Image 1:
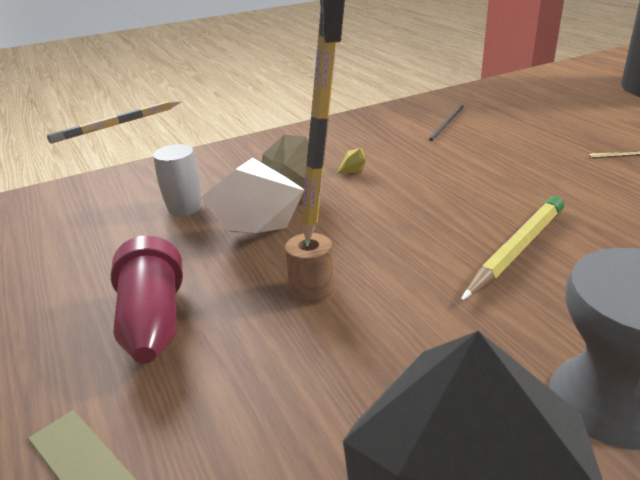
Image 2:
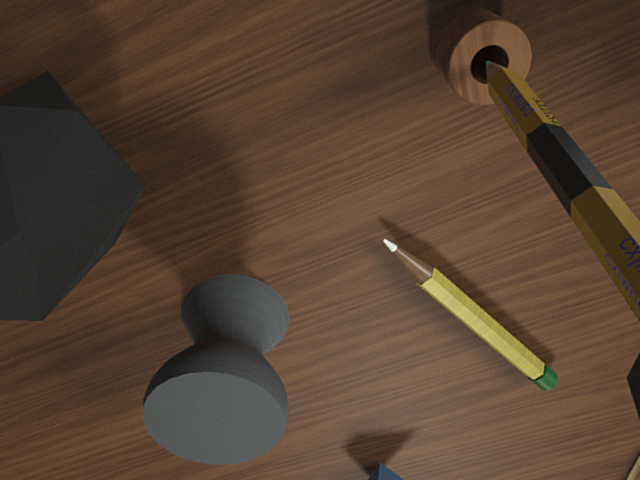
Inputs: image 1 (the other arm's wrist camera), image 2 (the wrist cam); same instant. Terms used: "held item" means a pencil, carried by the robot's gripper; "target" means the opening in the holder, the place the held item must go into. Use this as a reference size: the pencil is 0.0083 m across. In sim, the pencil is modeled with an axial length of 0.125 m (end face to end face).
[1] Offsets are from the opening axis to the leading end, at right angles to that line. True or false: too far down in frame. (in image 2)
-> False

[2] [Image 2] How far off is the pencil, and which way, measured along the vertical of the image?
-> 0.7 mm toward the top

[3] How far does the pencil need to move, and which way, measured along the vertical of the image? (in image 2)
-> 0.7 mm toward the bottom

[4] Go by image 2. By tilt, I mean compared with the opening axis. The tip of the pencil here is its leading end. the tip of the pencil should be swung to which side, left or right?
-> right

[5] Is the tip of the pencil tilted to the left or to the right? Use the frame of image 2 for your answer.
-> The tip is tilted to the left.

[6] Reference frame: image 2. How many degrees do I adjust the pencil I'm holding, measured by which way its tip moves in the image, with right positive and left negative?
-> 2°

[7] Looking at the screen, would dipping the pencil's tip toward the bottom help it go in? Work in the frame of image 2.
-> Yes

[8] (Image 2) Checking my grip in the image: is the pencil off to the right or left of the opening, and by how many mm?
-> Left, 0.9 mm

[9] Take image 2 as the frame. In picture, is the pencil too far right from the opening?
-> No
